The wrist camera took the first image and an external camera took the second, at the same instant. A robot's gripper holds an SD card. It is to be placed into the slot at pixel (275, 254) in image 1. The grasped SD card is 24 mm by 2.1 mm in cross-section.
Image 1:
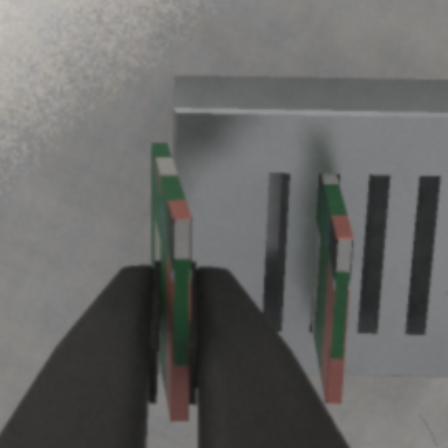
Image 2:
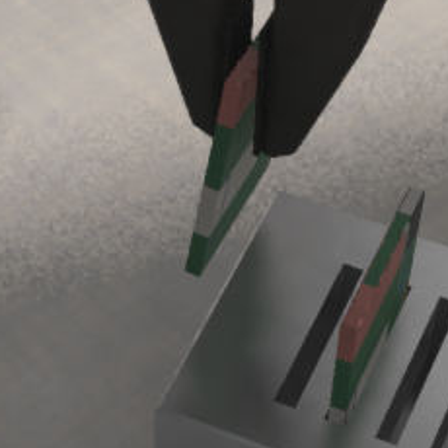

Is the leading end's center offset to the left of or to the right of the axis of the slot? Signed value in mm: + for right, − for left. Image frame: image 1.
-15.8
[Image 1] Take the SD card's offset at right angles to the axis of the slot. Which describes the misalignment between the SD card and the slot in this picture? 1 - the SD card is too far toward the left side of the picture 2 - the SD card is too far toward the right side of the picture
1
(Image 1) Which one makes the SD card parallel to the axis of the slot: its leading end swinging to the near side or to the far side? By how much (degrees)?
near side, 7 degrees
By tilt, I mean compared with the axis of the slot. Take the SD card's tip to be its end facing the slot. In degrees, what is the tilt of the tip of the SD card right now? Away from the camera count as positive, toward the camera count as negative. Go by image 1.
+7°
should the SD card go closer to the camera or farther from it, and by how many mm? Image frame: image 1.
farther from the camera, 8.3 mm
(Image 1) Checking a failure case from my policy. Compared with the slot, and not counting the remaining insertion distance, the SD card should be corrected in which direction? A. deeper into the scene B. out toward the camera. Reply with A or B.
A
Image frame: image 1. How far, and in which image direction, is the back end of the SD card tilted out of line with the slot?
6° to the right
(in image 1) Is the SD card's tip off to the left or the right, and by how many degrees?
The left, 6°
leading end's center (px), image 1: [158, 229]
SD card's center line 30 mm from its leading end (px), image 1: [179, 315]
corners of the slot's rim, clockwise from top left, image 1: [269, 172], [290, 173], [281, 331], [261, 331]
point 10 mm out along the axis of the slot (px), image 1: [280, 288]
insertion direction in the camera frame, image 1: [0.03, -0.37, 0.93]
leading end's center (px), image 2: [227, 218]
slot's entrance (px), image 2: [319, 333]
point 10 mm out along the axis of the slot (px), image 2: [325, 285]
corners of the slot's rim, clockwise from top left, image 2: [343, 263], [363, 270], [294, 408], [273, 400]
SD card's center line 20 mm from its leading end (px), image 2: [254, 103]
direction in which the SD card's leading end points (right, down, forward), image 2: [-0.15, 0.64, 0.75]
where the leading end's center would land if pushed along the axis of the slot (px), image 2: [225, 255]
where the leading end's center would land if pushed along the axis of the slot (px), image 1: [159, 205]
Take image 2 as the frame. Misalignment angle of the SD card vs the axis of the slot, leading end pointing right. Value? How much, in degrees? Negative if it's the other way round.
-7
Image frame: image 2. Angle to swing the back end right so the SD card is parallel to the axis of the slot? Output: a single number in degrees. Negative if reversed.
-7
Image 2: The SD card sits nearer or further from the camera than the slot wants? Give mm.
Further, 12.0 mm.
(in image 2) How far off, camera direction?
12.0 mm too far from the camera.
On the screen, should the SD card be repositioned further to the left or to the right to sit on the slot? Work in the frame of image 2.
It should be repositioned further to the right.
